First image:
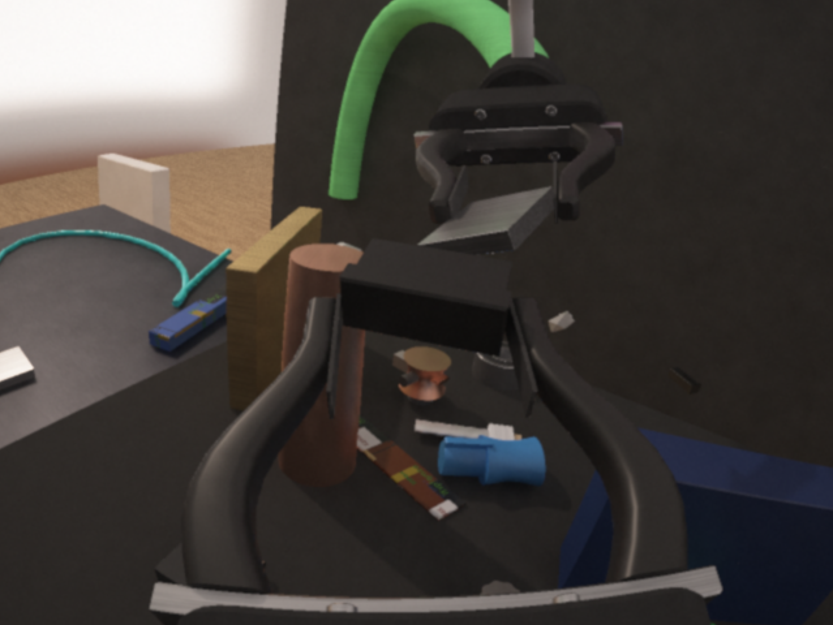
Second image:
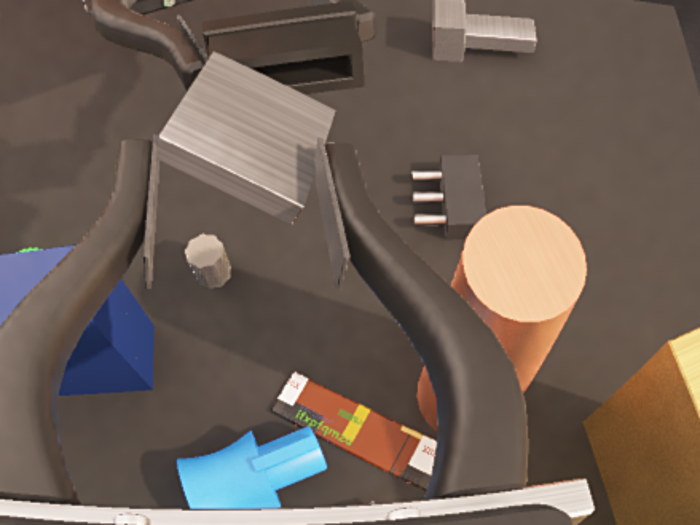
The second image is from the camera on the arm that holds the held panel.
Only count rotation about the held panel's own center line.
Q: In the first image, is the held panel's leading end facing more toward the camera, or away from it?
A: Toward
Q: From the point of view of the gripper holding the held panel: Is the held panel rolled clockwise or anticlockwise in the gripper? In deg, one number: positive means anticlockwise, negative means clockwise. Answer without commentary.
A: -16
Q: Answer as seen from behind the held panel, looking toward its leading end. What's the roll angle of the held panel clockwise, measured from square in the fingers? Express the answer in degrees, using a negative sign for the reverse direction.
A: 16
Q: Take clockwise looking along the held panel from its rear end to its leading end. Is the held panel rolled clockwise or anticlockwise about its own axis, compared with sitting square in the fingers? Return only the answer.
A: Clockwise
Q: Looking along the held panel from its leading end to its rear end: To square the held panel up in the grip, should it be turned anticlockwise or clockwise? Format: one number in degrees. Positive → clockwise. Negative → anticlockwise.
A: 16
